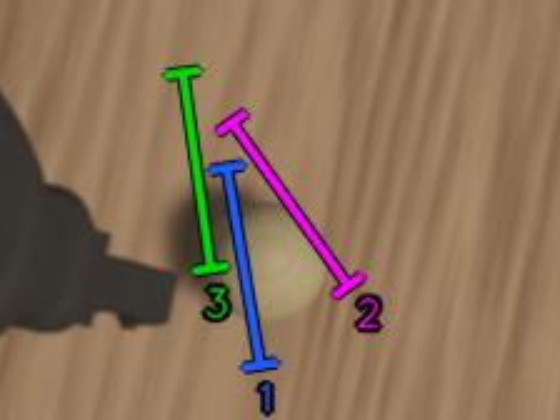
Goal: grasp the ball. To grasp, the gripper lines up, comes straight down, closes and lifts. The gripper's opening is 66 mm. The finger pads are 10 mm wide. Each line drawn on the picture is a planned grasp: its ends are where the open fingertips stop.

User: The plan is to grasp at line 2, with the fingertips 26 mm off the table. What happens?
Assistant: A finger catches its edge, and pushes it aside.
